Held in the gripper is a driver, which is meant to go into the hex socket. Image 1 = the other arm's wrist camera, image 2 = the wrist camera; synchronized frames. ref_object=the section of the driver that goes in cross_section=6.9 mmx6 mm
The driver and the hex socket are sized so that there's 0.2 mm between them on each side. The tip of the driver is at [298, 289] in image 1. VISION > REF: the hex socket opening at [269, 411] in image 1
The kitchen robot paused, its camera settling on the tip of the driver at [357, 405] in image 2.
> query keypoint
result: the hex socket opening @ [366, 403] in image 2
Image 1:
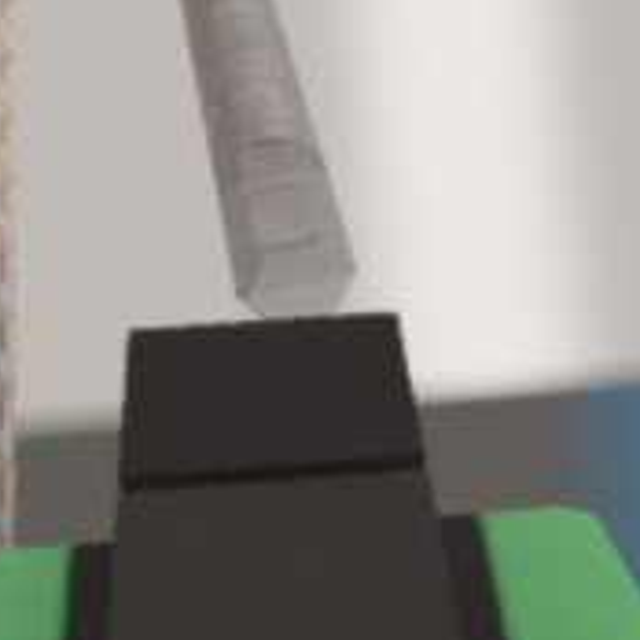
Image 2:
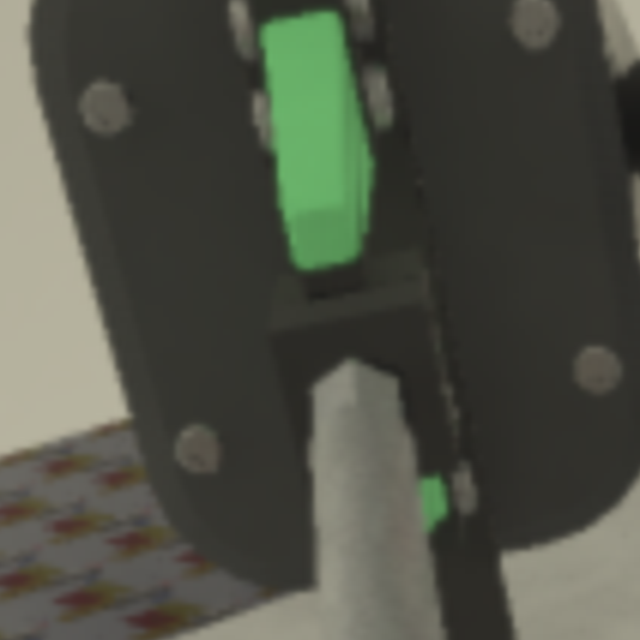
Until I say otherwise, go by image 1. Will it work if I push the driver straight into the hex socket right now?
No. Tilt the driver's tail end 6° to the right, pivoting on its leading end. Turn it 6° anticlockwise, as seen from its tail end. Move the driver 2 mm to the left. Then push it straight in.
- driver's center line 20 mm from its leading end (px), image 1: [251, 98]
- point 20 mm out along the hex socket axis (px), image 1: [254, 181]
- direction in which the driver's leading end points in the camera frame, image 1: [0.17, 0.53, -0.83]
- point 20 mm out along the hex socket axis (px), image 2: [365, 470]
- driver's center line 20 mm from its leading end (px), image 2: [368, 505]
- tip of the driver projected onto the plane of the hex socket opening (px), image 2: [358, 376]
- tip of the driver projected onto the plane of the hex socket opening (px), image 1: [310, 410]
